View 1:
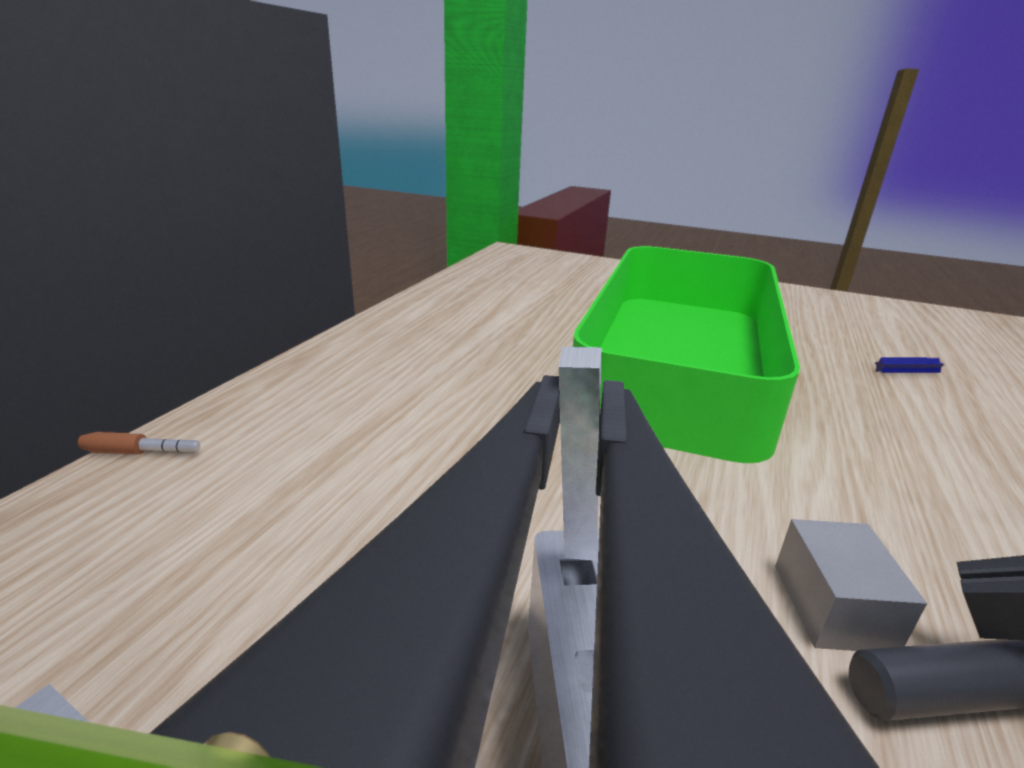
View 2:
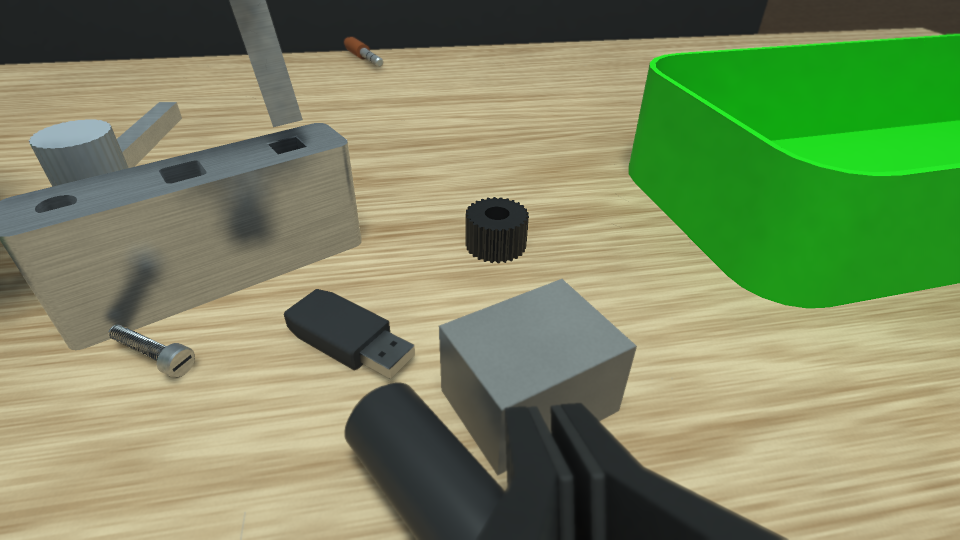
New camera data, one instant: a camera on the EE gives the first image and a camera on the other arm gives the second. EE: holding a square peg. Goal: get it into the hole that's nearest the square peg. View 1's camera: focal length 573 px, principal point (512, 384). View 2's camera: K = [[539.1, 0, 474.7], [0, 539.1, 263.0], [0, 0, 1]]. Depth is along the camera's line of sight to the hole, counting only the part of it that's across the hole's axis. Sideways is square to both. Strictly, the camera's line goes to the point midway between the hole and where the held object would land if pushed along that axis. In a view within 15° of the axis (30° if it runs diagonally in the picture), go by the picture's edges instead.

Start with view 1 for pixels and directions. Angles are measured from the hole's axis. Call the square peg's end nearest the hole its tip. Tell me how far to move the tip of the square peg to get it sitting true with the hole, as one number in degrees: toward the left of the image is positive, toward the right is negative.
5°
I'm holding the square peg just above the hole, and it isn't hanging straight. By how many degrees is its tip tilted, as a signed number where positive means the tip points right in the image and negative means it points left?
5°
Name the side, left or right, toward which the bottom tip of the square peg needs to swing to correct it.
left
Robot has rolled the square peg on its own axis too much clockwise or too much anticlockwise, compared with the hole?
clockwise
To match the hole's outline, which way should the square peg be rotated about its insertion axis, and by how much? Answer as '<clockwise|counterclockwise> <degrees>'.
counterclockwise 14
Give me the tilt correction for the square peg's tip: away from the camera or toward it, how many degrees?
Toward the camera, 6°
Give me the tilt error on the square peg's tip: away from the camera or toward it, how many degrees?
Away from the camera, 6°
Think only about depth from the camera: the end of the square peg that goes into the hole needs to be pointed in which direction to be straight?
Toward the camera
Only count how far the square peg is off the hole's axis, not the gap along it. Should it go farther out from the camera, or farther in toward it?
Farther in toward the camera, 1.5 mm.
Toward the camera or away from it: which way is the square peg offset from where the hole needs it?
Away
